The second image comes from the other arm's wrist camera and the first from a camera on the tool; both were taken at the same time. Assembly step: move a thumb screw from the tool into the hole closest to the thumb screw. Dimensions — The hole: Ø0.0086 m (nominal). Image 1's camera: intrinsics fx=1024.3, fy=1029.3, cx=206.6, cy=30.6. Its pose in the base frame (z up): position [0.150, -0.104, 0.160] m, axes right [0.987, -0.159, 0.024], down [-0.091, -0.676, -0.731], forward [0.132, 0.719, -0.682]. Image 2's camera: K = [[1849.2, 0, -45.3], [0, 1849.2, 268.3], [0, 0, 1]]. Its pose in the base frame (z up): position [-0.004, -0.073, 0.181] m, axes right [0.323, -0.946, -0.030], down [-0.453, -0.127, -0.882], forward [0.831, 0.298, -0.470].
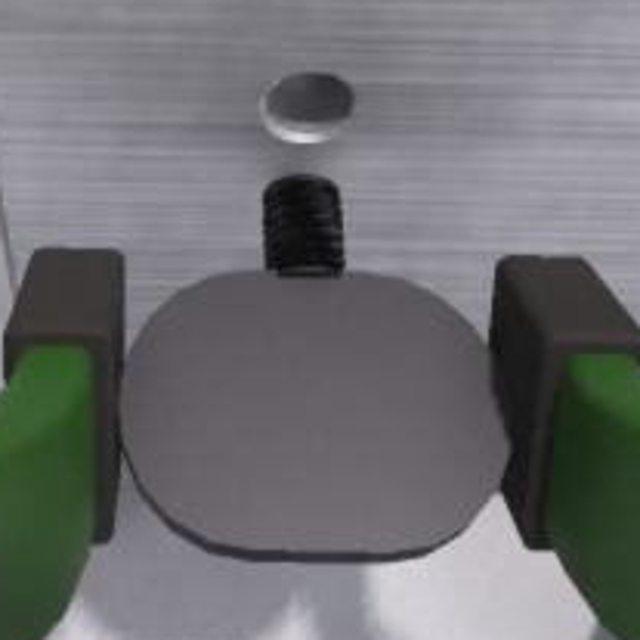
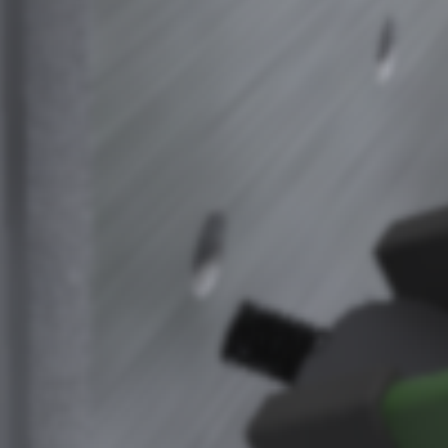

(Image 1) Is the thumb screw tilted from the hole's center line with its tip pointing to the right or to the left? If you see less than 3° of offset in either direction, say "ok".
ok

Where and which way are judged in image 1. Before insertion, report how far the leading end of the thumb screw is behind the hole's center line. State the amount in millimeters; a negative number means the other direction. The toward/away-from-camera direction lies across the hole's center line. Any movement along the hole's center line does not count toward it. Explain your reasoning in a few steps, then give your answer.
Image 1: tip at (301, 192), hole at (310, 108)
Image 2: tip at (233, 329), hole at (209, 252)
Let g be the gap along the axis, d the offset away from image 1's camera, and s the offset to the right in image 1
s ≈ -1.6 mm
In image 1 it looks 8.1 mm out along the axis: 0.74 g + 0.67 d + 0.01 s = 8.1
In image 2 it looks 7.8 mm across the axis (down is positive): 0.79 d - 0.61 s = 7.8
Solving: g = 3.1 mm, d = 8.6 mm
So: 8.6

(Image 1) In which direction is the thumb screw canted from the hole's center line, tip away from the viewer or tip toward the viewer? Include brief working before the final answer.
If it were straight, the thumb screw would be seen about 52° from end-on
It's seen about 61° from end-on
Its tail end leans 61 - 52 = 9° away from the viewer, so its tip points toward the viewer
So: Toward
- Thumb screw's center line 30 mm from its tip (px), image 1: (317, 519)
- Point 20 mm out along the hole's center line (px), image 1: (327, 290)
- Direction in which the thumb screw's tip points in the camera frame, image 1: [0.01, -0.79, 0.62]
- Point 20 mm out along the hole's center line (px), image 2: (391, 290)
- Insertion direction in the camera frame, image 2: [-0.88, -0.20, 0.43]
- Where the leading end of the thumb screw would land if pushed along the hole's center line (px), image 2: (205, 323)
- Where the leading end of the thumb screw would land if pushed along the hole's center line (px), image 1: (299, 167)
